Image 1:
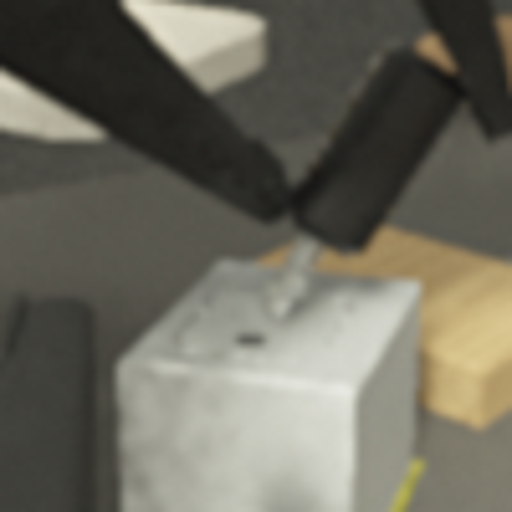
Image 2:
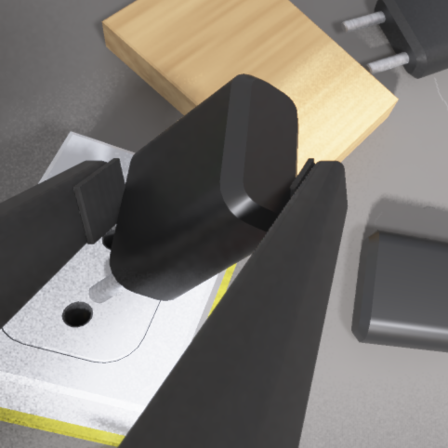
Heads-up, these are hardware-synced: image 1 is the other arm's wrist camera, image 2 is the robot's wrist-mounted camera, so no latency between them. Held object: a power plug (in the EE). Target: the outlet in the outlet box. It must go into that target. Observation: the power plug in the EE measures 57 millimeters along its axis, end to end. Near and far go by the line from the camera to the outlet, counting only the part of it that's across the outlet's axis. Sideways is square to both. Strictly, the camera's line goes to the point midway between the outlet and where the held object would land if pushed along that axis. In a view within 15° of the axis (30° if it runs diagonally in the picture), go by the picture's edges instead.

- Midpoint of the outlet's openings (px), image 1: x=266, y=322
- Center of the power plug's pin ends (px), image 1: x=272, y=303
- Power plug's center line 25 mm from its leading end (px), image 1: x=341, y=198
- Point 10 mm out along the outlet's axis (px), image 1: x=266, y=274
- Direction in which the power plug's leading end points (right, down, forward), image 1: [-0.52, 0.82, 0.24]
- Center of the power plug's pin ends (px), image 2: x=105, y=257
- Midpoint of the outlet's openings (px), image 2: x=97, y=275
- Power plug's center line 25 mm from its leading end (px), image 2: x=172, y=211
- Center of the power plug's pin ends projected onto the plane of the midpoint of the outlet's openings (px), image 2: x=106, y=261
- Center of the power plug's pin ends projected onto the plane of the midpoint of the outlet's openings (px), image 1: x=272, y=316
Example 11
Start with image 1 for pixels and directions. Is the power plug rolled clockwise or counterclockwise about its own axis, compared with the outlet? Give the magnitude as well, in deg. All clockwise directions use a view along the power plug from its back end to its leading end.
11° counterclockwise
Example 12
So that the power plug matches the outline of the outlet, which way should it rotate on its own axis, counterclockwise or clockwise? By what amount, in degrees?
11° clockwise
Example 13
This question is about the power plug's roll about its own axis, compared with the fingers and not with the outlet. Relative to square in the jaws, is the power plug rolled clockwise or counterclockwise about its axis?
Counterclockwise
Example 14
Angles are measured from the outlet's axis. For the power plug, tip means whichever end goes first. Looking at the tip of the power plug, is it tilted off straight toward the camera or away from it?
Toward
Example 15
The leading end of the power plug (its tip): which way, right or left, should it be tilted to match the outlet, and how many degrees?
Right, 32°
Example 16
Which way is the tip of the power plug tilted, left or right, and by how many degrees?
Left, 32 degrees
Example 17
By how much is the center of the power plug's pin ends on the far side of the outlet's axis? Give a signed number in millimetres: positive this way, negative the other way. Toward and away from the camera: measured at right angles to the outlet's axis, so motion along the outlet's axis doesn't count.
3.5
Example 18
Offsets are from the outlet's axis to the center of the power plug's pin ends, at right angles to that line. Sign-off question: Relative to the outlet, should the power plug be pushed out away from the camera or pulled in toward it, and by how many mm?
In toward the camera, 3.5 mm
